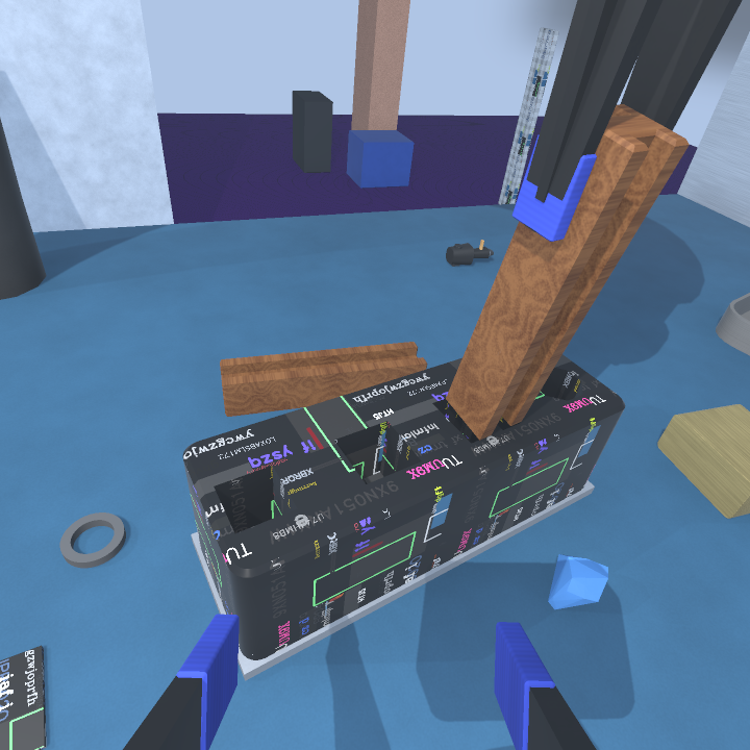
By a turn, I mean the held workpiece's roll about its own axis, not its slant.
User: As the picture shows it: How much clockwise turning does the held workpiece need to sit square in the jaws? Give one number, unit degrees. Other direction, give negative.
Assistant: 0

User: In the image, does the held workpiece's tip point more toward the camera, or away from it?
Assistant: away
